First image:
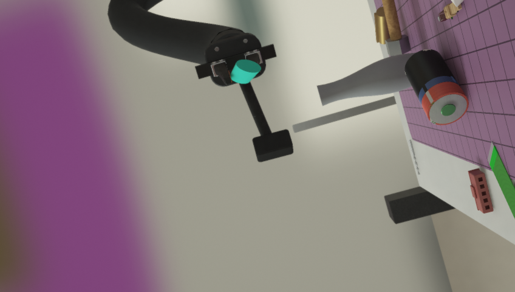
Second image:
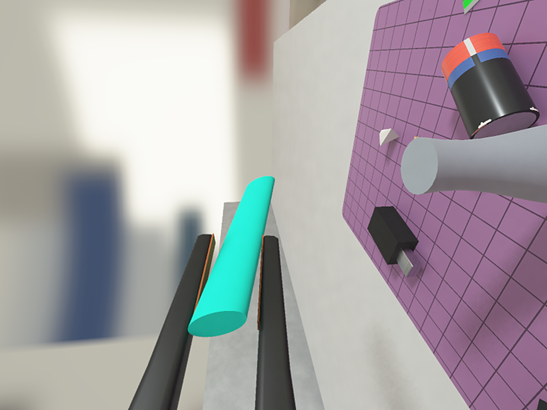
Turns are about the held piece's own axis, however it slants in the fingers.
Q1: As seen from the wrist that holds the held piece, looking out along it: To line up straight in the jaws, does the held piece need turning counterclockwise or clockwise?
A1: Clockwise

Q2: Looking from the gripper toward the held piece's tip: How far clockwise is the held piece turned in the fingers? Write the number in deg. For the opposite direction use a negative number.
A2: -30

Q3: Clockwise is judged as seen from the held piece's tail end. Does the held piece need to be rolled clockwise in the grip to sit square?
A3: Yes

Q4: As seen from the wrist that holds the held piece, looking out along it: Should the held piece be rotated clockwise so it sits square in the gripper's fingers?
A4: Yes

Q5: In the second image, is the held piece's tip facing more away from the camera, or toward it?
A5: Away
